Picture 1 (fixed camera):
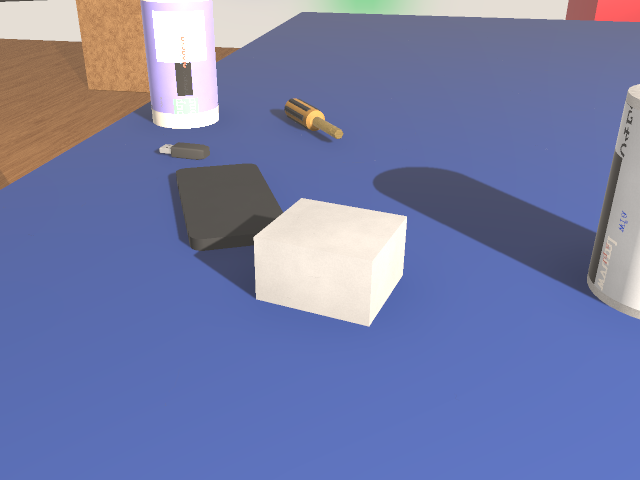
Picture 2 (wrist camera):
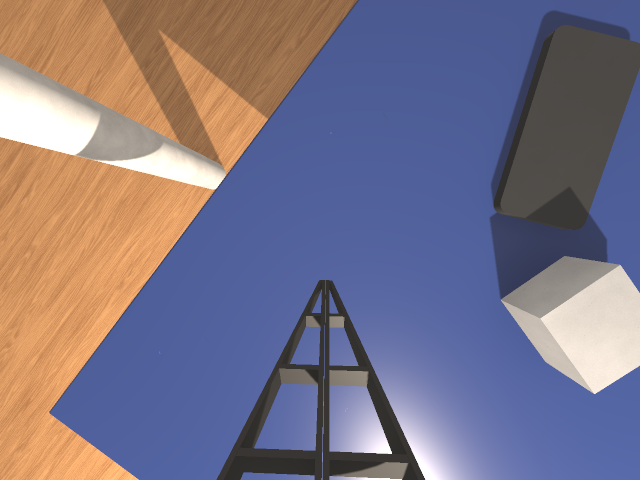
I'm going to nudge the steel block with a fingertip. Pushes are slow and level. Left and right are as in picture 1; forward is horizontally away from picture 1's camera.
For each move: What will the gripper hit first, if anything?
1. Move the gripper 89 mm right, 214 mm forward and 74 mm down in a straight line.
The phone
